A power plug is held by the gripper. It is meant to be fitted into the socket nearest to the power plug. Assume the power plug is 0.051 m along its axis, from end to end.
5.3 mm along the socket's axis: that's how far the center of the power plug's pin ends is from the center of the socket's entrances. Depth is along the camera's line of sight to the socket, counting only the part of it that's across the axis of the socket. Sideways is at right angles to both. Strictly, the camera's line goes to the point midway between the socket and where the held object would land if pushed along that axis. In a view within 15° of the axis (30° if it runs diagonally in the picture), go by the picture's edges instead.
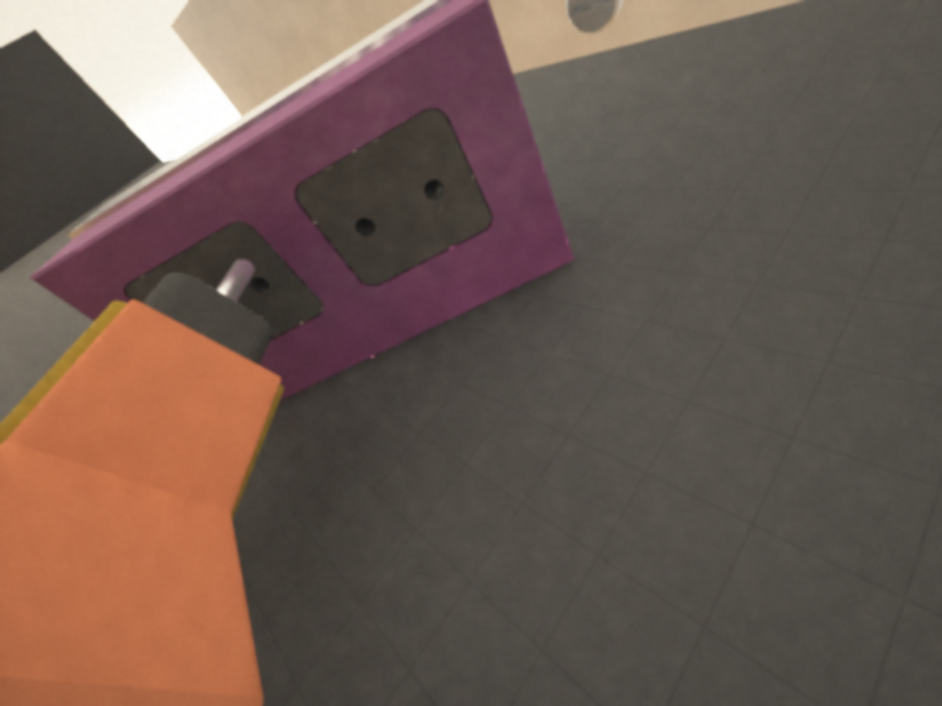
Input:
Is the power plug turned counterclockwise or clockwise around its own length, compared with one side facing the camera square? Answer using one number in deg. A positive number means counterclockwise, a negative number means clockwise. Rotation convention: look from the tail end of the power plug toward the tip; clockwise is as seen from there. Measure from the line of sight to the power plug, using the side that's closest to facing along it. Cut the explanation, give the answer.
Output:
-5
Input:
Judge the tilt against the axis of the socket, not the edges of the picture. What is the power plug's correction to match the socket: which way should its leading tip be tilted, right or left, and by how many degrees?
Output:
Left, 5 degrees
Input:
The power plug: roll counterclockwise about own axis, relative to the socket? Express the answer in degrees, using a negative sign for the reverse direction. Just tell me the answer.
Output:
+17
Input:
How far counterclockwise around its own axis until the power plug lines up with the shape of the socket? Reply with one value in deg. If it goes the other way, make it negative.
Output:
-17
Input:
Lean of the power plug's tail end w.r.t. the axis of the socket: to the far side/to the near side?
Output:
Far side
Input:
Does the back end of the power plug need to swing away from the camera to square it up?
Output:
No
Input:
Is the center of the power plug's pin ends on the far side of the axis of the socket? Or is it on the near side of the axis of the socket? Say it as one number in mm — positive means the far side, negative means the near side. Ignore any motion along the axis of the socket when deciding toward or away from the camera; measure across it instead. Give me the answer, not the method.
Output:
-7.5
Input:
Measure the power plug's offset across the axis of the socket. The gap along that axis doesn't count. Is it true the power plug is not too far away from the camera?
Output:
Yes
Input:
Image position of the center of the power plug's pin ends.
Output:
(226, 288)
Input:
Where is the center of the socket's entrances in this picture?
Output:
(229, 301)
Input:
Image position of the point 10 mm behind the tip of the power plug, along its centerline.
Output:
(208, 315)
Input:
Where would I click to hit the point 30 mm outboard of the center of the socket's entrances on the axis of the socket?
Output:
(191, 383)
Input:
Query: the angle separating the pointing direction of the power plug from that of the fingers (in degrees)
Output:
0°
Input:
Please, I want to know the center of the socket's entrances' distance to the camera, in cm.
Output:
12.7 cm
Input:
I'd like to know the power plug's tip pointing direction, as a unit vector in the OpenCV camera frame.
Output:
[0.00, -0.72, 0.69]
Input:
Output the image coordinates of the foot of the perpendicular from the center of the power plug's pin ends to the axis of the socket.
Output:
(224, 313)
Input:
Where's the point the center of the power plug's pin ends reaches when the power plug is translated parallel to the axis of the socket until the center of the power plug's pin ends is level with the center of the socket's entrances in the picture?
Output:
(232, 276)
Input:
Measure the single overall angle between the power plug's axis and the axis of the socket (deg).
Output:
10°
